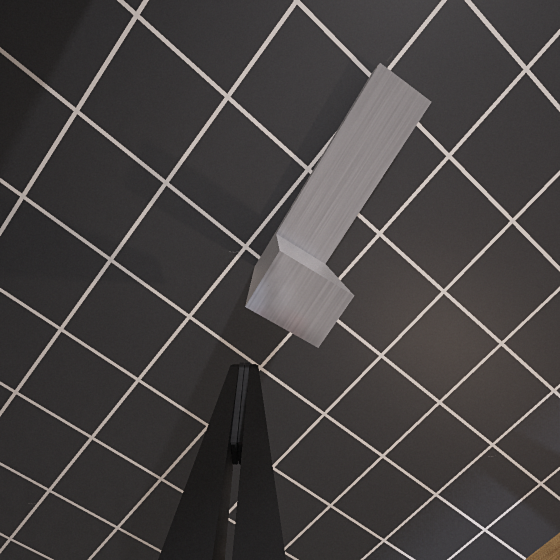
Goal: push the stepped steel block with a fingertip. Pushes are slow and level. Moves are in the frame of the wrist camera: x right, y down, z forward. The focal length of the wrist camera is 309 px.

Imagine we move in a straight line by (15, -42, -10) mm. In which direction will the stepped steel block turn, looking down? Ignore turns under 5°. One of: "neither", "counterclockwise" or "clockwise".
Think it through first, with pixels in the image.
The push goes from (245, 372) to (279, 274).
In the image, it goes mostly up.
The center of mass is at (316, 231). Projected to the push's height, it's at (330, 239).
The push's line passes left of the center of mass.
Pushing up, left of the center of mass, turns it clockwise.
Answer: clockwise
